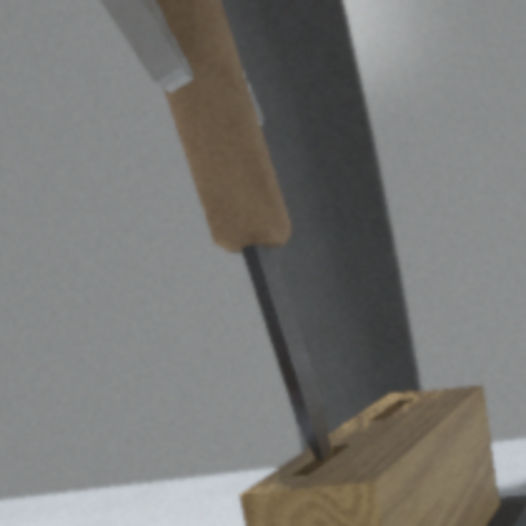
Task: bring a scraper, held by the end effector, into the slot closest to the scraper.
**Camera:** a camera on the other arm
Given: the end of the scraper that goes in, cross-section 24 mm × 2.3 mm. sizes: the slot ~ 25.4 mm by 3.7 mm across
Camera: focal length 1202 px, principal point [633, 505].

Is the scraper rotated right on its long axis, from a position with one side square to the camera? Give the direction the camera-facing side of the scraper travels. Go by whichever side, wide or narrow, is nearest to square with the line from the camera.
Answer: no
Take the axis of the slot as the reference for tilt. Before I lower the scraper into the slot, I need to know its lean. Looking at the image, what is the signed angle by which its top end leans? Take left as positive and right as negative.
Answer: 7°
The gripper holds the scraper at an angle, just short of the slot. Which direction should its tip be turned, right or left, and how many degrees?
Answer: Left, 7 degrees
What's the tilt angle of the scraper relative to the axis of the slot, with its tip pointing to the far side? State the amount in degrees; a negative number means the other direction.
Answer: -4
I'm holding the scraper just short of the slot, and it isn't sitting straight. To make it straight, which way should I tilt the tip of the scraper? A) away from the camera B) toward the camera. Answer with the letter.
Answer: A
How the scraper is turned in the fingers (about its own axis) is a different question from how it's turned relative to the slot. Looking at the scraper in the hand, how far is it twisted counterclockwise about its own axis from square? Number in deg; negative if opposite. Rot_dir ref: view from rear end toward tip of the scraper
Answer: +12
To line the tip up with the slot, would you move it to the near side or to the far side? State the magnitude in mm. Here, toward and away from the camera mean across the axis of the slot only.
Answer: Unclear from this view: probably between 0.0 mm and 11.0 mm to the far side. A closer look or another angle would help.
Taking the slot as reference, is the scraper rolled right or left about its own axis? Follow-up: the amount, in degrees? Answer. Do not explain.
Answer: 13° right
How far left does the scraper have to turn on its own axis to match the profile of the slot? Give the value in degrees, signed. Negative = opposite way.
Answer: +13
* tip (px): [324, 455]
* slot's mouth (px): [321, 459]
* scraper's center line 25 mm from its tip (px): [281, 320]
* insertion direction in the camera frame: [0.11, 0.96, 0.26]
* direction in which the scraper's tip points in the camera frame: [0.25, 0.95, 0.21]
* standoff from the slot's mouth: 1.9 mm
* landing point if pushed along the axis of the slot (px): [326, 465]
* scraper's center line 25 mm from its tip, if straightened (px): [299, 316]
